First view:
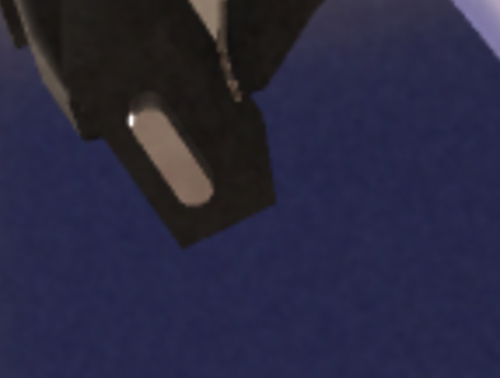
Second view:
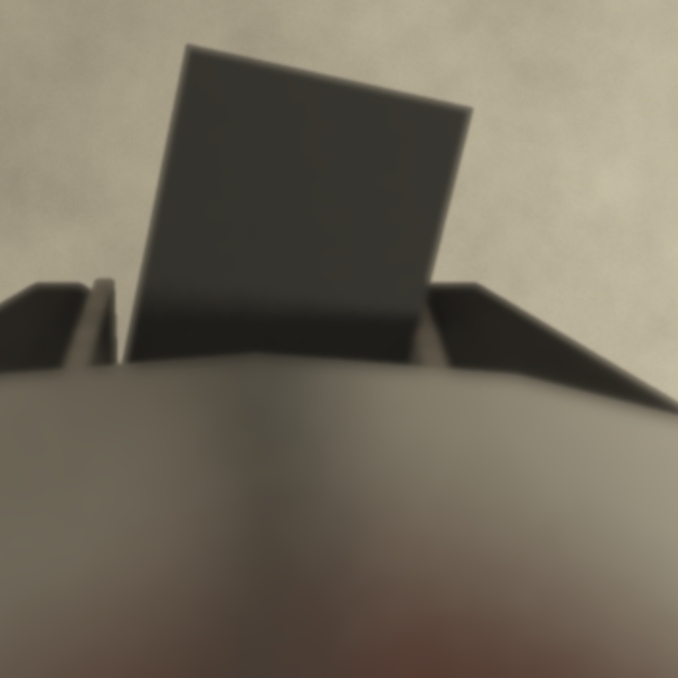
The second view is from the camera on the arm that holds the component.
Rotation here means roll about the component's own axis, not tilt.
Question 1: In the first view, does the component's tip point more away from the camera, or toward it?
Toward
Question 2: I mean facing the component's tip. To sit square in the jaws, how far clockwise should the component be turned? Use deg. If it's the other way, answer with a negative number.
12
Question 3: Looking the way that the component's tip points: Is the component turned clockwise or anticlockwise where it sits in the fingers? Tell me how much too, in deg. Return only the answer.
Clockwise, 12°
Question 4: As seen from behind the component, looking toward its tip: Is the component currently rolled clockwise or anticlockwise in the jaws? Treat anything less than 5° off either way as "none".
Clockwise
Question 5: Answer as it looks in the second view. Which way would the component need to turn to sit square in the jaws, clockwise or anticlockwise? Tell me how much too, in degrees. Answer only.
Anticlockwise, 12°
